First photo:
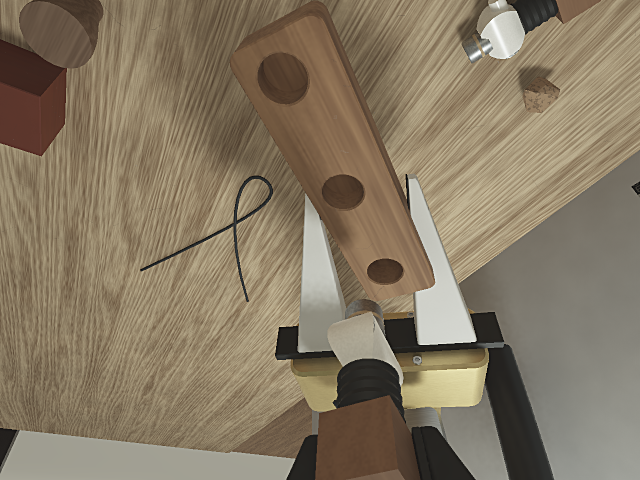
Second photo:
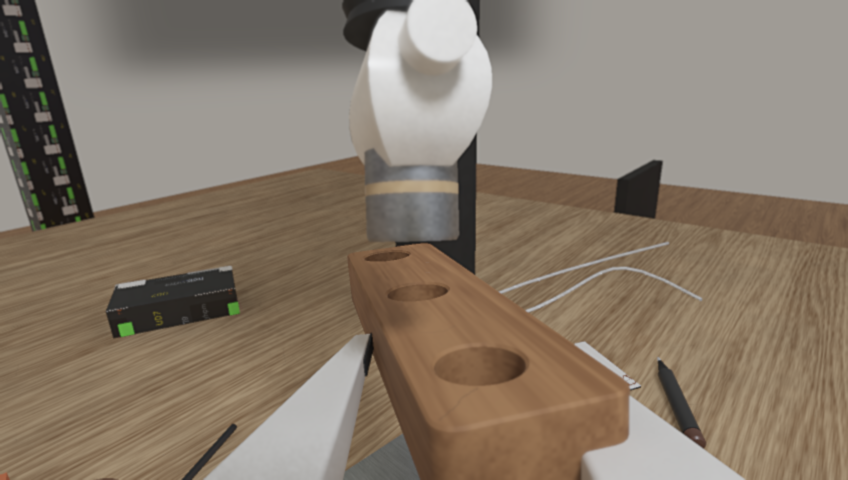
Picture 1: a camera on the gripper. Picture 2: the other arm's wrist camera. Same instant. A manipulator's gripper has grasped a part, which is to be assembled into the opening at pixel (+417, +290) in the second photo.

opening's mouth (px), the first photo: [342, 193]
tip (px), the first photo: [363, 312]
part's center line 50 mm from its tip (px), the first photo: [371, 431]
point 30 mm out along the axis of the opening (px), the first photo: [340, 250]
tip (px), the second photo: [413, 240]
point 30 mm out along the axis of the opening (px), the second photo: [406, 170]
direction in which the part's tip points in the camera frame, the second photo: [0.03, 1.00, 0.04]
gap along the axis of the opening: 21.3 mm
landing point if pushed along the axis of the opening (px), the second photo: [423, 364]
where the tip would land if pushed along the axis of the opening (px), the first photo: [362, 273]

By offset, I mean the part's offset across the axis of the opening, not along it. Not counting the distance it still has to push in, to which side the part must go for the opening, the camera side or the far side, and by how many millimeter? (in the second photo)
To the far side, 42.3 mm.

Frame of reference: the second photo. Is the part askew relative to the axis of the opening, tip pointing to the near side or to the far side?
near side

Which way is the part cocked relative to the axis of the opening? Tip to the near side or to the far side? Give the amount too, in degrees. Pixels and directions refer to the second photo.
near side, 10°

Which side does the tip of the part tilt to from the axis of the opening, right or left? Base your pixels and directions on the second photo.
left

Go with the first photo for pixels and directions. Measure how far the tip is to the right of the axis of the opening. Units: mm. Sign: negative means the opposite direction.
+8.1
